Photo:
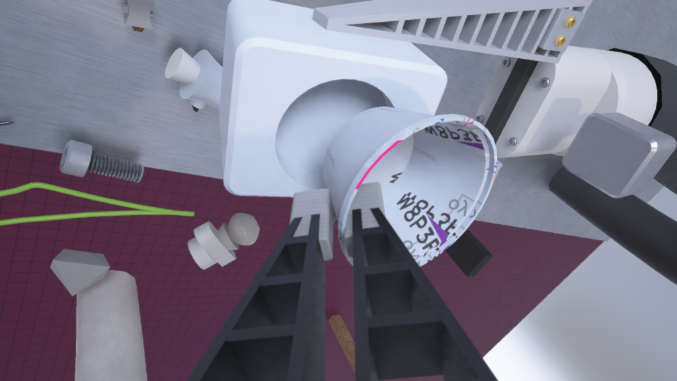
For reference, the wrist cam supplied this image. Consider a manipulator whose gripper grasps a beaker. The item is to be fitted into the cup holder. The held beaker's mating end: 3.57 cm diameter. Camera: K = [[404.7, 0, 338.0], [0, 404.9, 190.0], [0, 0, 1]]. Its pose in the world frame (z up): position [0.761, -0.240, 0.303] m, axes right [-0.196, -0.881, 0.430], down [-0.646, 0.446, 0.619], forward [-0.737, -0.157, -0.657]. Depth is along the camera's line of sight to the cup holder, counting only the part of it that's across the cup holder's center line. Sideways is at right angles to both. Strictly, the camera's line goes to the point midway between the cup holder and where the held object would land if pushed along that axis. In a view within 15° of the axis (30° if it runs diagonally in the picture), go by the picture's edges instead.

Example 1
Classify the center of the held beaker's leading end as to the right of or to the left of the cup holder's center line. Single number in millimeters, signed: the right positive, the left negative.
+6.8
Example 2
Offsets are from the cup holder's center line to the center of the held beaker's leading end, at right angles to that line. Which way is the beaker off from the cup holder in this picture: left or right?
right
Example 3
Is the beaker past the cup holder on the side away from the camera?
Yes
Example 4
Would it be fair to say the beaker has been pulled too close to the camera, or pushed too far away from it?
pushed
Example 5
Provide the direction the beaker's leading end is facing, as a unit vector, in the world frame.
[-0.09, 0.06, -0.99]
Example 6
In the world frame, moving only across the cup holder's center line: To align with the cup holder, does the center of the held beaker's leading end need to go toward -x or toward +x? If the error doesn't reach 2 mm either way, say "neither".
+x
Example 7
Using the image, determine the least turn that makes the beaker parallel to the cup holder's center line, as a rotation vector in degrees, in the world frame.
[-13, 2, 1]
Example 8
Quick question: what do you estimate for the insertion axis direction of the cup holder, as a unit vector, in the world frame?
[-0.12, -0.16, -0.98]
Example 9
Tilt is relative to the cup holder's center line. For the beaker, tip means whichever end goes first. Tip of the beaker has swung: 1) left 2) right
1
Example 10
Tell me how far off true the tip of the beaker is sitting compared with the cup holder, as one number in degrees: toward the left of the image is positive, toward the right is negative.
12.4°
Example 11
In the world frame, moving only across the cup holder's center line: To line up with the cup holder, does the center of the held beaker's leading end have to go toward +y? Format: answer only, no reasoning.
Yes
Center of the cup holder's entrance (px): [338, 139]
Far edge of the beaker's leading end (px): [386, 188]
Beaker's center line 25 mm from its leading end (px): [415, 196]
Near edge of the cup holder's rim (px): [309, 89]
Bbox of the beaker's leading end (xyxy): [323, 107, 414, 200]
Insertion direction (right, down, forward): [-0.25, -0.60, 0.76]
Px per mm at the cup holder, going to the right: 2.9
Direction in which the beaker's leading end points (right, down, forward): [-0.47, -0.53, 0.71]
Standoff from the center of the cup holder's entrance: 8.2 mm
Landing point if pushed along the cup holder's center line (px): [363, 144]
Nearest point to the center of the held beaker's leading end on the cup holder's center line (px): [345, 152]
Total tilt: 13.1 deg
